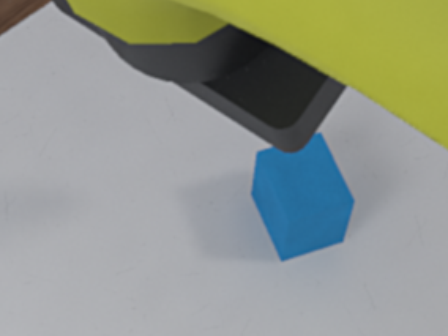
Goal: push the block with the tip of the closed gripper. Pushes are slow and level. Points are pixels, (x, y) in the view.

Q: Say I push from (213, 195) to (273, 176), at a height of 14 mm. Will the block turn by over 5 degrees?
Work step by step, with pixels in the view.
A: In the view, it goes mostly right.
The center of mass is at (300, 197). Projected to the push's height, it's at (299, 204).
The push's line passes above the center of mass.
Pushing right, above the center of mass, turns it clockwise.
Answer: Yes
